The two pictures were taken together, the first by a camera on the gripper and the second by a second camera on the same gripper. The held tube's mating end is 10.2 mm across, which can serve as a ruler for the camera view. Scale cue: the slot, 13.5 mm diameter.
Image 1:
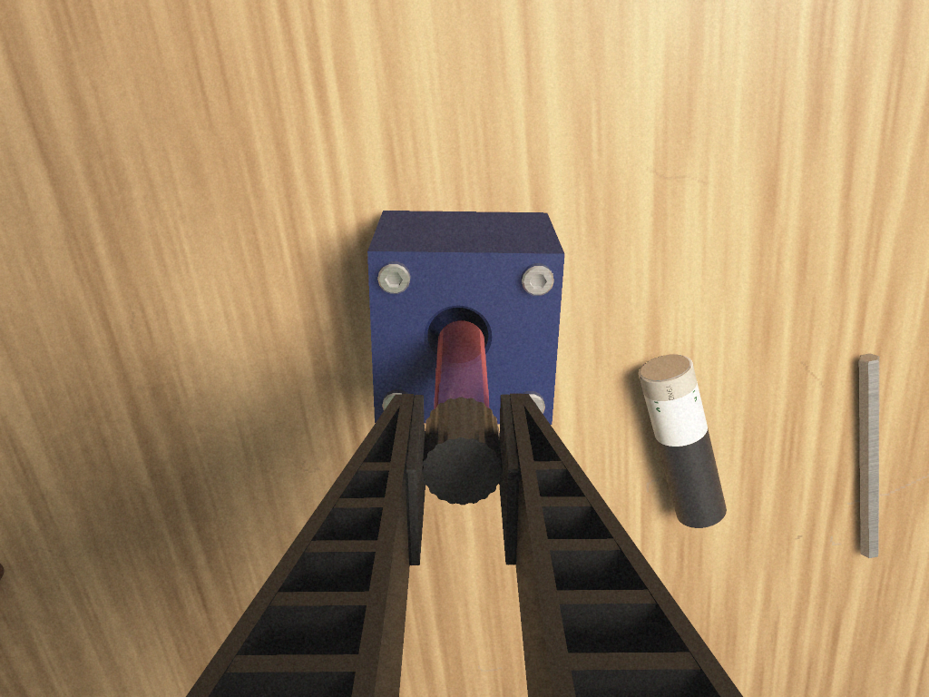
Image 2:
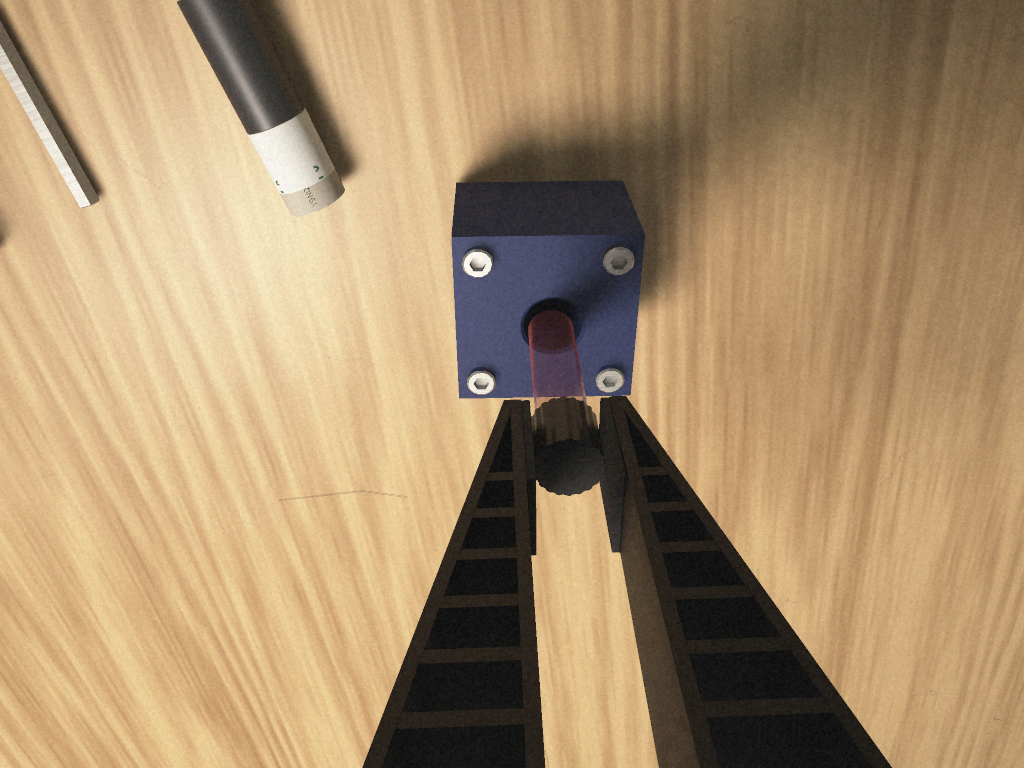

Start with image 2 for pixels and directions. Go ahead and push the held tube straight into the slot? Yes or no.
Yes. It's lined up and straight, so slide it straight in.
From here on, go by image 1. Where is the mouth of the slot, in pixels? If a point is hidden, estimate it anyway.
x=457, y=337
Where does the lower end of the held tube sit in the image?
x=461, y=340
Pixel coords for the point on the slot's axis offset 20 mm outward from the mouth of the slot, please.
x=457, y=378
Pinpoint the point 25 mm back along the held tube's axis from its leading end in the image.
x=461, y=395
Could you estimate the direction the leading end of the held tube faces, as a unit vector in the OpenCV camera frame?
[-0.01, -0.42, 0.91]
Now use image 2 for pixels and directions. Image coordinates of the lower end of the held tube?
x=550, y=328
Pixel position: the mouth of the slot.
x=553, y=326
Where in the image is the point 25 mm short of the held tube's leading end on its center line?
x=558, y=388
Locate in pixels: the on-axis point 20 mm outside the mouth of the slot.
x=559, y=373
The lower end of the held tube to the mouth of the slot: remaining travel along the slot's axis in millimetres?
1.2 mm
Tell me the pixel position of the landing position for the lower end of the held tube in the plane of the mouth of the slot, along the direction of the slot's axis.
x=550, y=325
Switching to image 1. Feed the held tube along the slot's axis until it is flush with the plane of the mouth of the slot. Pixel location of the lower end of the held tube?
x=461, y=338
